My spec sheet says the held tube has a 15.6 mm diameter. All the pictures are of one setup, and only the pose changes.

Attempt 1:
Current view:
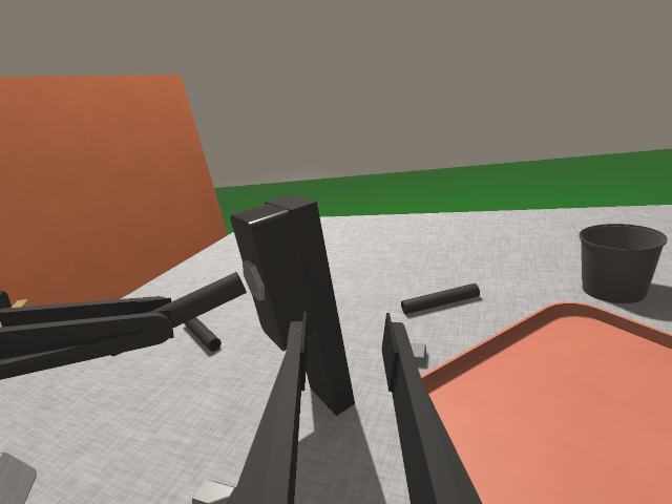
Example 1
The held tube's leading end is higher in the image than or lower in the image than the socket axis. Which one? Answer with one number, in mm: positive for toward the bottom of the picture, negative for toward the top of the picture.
-1.9

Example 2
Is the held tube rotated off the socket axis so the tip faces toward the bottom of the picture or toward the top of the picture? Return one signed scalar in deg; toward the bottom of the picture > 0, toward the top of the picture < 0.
-3.5
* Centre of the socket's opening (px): [250, 281]
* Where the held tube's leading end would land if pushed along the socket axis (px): [250, 278]

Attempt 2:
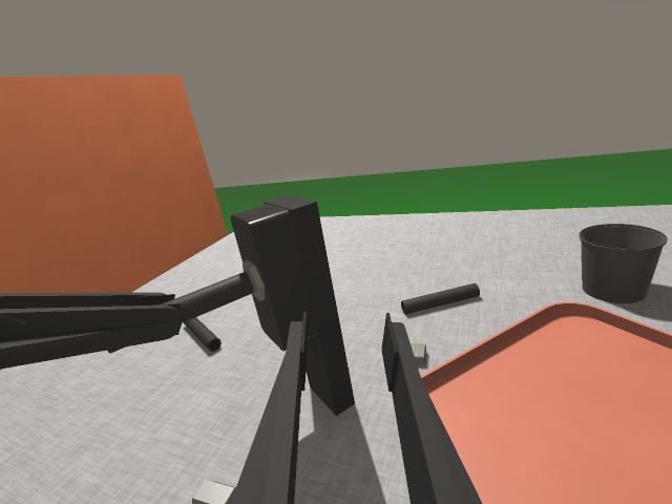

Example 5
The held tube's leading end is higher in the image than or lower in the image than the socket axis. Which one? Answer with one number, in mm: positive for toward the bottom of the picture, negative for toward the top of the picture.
0.0

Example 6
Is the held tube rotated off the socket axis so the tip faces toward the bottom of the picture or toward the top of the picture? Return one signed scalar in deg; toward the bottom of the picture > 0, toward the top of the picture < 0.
0.0
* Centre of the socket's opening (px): [250, 281]
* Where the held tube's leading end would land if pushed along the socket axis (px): [250, 281]

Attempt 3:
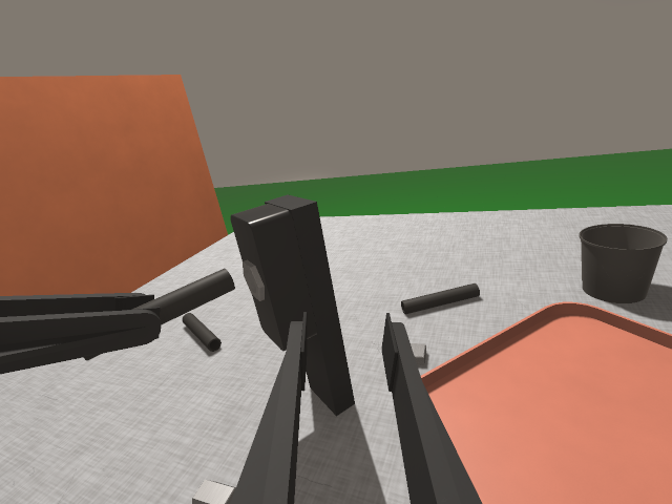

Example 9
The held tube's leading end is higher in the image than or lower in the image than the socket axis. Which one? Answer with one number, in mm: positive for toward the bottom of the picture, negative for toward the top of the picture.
-7.0

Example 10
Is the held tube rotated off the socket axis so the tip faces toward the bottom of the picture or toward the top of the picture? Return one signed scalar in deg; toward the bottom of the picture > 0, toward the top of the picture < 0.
-3.7
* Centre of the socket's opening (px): [250, 281]
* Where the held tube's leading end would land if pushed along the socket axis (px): [246, 272]

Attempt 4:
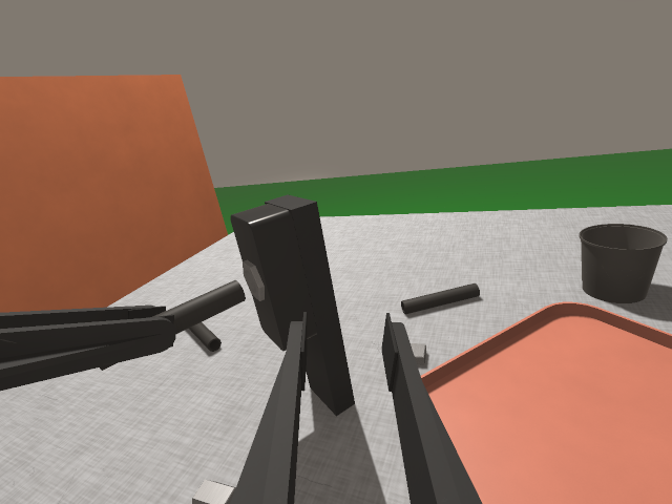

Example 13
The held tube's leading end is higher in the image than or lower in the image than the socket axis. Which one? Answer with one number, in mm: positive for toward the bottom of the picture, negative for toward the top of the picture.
+2.7

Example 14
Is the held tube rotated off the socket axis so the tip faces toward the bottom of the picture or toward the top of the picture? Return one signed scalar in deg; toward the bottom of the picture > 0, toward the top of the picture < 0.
-2.6
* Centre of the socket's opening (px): [250, 281]
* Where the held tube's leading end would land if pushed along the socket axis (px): [250, 285]

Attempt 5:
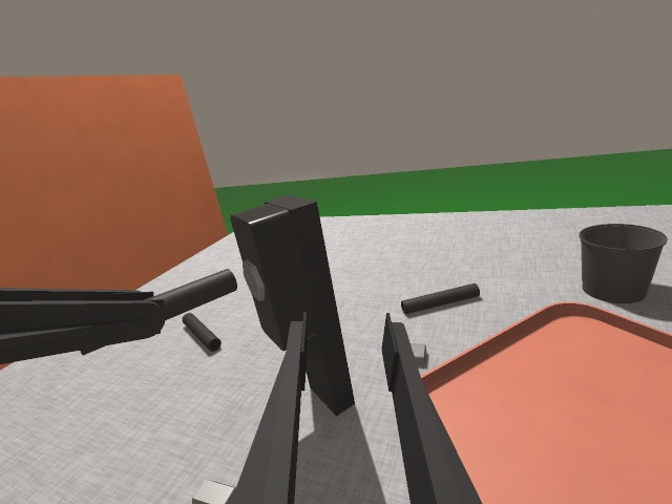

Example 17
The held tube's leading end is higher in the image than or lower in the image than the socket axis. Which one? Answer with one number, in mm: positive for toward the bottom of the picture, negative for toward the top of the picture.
-5.9
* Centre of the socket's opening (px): [250, 281]
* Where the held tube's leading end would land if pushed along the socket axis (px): [248, 273]

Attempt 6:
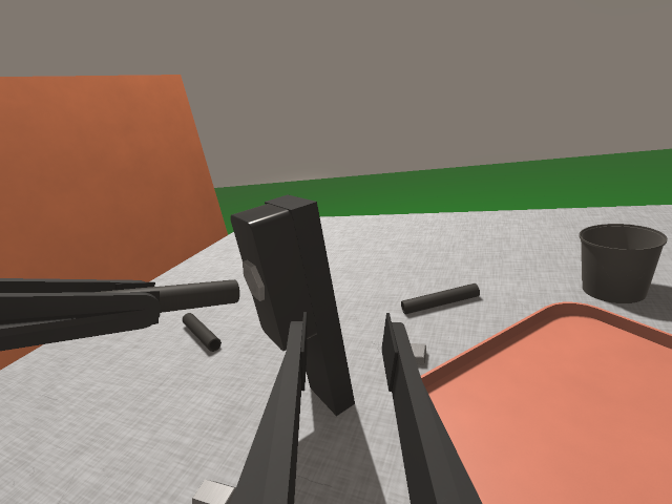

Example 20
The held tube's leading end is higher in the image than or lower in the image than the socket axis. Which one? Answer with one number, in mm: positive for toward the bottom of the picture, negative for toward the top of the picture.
+2.1

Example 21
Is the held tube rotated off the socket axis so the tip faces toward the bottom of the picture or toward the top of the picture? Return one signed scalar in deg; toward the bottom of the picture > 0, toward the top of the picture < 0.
+15.7
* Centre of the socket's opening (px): [250, 281]
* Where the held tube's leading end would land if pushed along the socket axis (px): [251, 284]

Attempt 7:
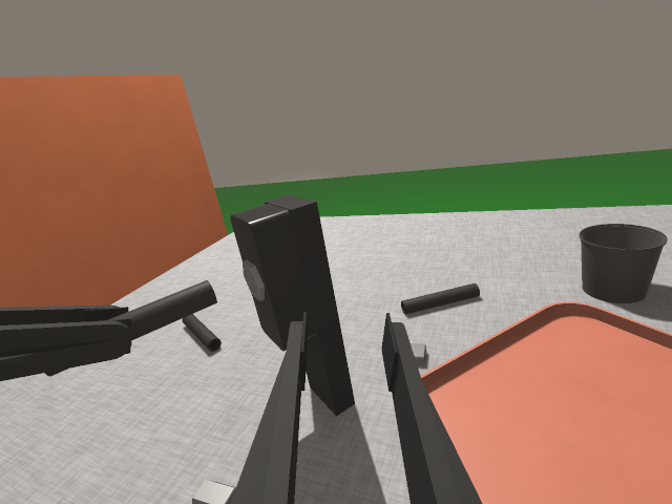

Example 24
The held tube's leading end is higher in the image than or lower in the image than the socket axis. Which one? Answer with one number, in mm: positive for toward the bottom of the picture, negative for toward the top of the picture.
-3.4

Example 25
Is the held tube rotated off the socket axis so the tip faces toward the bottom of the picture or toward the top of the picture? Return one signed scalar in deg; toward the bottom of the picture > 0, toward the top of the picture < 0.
-1.2
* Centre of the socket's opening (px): [250, 281]
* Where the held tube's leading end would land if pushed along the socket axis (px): [252, 275]
